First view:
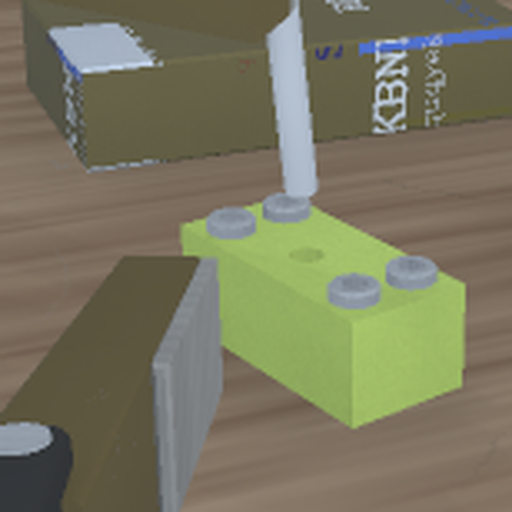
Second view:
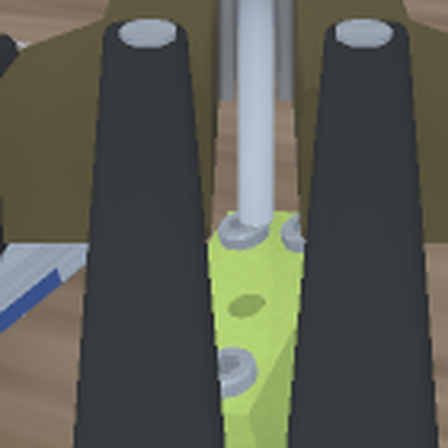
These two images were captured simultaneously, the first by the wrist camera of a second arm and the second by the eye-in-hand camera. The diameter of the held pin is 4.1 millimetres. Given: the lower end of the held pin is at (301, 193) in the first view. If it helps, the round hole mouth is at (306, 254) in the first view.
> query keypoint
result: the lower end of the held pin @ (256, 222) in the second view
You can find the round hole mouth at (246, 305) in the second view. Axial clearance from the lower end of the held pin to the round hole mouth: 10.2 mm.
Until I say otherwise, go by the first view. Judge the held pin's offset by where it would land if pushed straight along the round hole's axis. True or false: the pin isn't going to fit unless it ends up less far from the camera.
False
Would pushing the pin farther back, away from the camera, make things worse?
No
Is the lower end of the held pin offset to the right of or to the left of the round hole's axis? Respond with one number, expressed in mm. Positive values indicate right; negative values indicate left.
-0.6
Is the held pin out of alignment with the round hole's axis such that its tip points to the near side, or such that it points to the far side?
far side
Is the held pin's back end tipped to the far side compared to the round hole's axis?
no
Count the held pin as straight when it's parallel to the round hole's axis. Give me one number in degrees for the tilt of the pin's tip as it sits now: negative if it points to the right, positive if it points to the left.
-5°
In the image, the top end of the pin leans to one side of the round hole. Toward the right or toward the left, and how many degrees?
Toward the left, 5°
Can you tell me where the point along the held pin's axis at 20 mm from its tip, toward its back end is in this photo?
(286, 56)
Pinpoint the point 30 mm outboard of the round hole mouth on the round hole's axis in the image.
(304, 34)
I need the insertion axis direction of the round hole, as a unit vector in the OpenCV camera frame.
[-0.03, 0.91, 0.40]
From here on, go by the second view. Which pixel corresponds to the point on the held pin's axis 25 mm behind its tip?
(256, 29)
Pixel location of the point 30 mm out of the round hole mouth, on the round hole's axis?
(189, 90)
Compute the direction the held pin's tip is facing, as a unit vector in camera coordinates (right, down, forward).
[0.00, 0.96, 0.29]
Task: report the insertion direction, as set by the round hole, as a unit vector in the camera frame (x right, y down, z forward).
[0.22, 0.92, 0.32]
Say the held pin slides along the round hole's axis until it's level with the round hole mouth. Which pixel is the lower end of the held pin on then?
(274, 292)
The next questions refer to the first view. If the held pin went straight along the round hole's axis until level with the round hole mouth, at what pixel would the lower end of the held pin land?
(302, 266)
